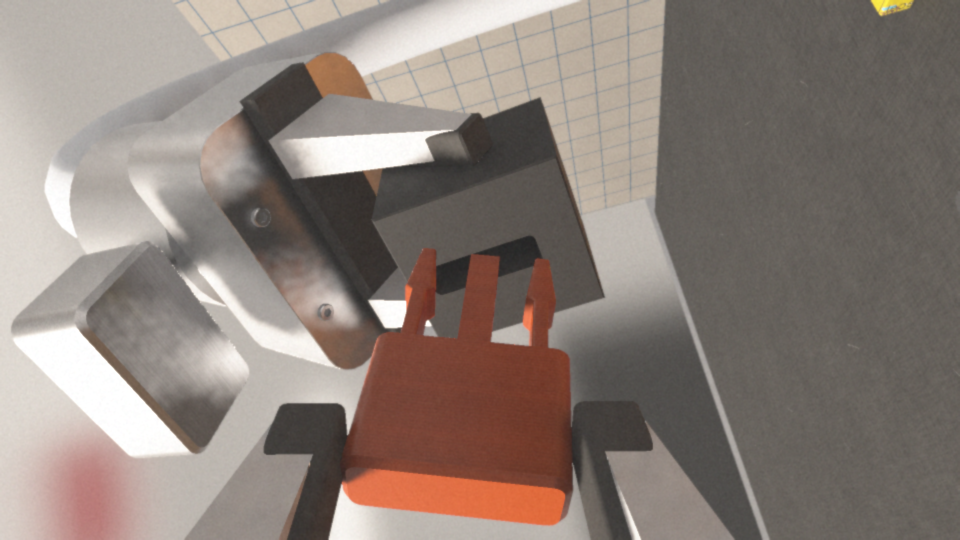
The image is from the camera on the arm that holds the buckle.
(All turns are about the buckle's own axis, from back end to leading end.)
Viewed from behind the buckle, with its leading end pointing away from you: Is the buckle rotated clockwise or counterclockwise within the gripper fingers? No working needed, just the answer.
clockwise
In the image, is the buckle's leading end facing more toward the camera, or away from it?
away
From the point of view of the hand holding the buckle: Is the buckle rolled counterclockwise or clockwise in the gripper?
clockwise
